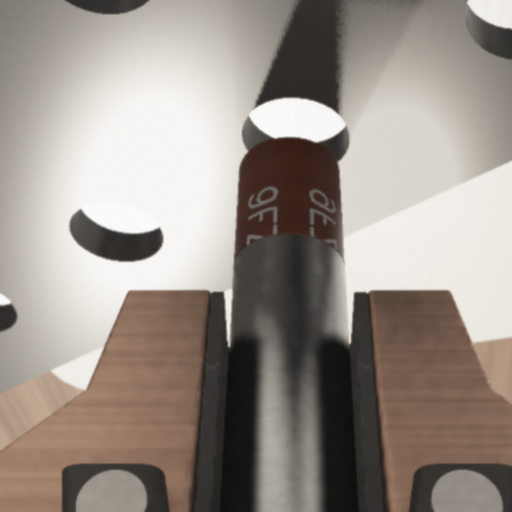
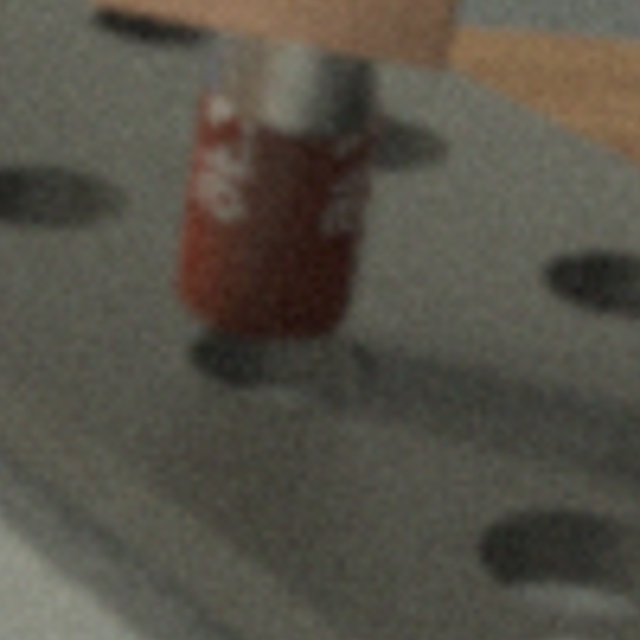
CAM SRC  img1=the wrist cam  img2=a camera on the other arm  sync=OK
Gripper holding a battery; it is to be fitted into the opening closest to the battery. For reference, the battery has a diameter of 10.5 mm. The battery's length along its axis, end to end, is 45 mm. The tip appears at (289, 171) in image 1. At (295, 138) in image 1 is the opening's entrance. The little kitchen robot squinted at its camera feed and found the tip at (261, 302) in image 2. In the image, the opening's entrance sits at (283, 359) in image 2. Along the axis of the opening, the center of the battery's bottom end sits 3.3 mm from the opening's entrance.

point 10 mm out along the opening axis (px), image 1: (288, 211)
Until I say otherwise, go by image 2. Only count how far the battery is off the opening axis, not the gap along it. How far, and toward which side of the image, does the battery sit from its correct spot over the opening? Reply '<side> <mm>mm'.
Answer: left 1.5mm
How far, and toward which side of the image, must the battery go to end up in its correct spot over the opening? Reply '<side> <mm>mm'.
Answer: right 1.5mm
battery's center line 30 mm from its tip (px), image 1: (289, 427)
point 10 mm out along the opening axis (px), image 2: (295, 203)
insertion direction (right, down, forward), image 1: [0.08, -0.70, 0.71]
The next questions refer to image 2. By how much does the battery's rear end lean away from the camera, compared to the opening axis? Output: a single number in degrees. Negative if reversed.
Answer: -5
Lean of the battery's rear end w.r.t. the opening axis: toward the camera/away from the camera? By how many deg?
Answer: toward, 5°
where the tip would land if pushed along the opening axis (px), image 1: (291, 148)
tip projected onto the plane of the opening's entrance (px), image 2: (258, 353)
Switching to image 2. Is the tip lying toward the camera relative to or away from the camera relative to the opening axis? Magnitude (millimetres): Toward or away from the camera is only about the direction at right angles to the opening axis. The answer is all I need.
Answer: away, 0.5 mm
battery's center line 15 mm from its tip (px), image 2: (299, 70)
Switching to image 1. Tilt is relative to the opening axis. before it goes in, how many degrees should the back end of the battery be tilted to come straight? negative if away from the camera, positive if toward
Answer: -5°
